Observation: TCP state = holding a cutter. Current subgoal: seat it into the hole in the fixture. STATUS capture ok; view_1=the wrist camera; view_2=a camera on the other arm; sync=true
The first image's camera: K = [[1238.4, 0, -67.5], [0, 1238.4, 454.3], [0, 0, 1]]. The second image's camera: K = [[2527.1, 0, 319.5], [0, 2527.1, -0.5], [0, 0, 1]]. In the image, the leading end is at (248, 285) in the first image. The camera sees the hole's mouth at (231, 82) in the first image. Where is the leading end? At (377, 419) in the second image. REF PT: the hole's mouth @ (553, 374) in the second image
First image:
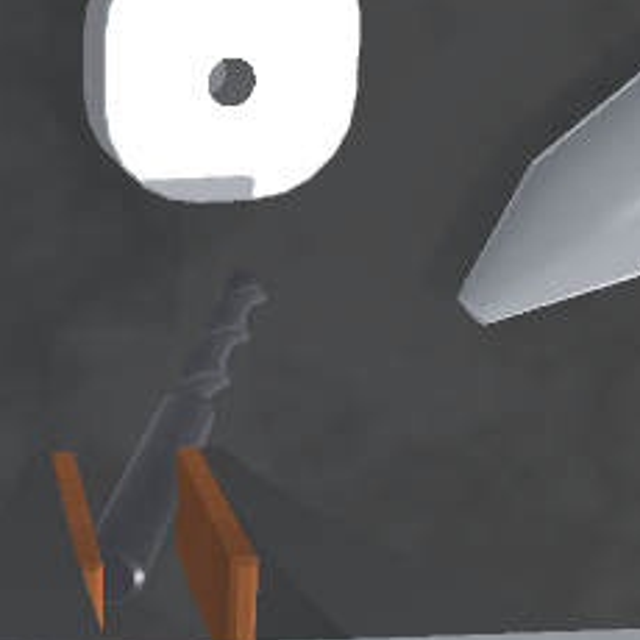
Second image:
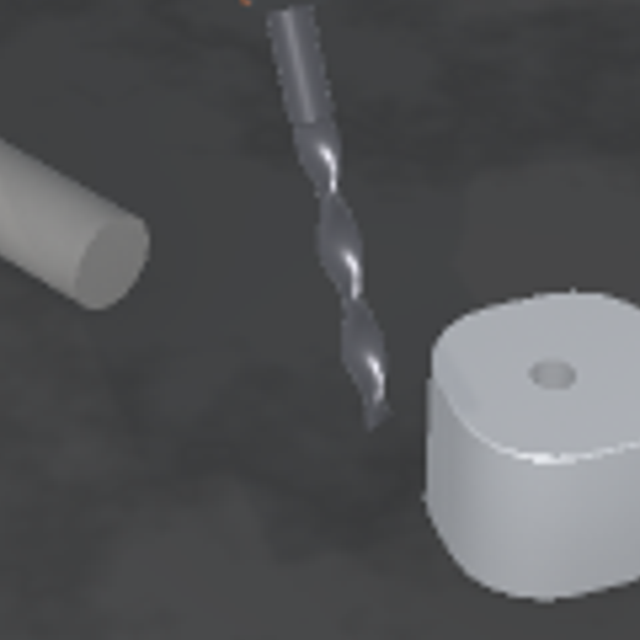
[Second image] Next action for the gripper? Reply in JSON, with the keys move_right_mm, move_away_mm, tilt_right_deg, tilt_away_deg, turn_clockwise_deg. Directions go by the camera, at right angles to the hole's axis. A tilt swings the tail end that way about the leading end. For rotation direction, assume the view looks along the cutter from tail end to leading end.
{"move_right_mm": 22.2, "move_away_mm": 12.9, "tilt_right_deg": 14, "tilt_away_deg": -17, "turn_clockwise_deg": 0}
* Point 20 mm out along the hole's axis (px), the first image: (269, 94)
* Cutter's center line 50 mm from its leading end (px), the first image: (168, 451)
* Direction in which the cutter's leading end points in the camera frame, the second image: [0.21, 0.95, 0.24]
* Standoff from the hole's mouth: 2 mm
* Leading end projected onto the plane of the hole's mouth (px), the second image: (377, 429)
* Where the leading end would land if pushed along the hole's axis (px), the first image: (245, 282)

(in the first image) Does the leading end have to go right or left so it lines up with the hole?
Left

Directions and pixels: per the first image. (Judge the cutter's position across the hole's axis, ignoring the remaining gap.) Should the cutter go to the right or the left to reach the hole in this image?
The left
